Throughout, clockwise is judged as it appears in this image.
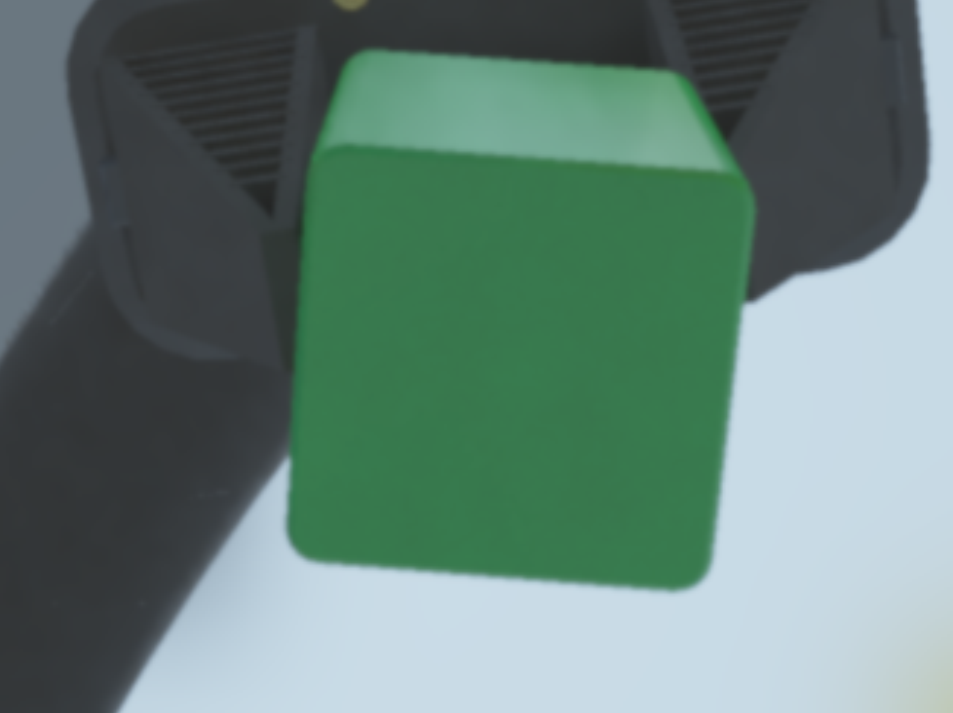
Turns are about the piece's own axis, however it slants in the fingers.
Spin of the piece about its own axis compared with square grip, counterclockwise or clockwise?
Clockwise
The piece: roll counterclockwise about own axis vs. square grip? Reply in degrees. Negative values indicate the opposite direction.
-13
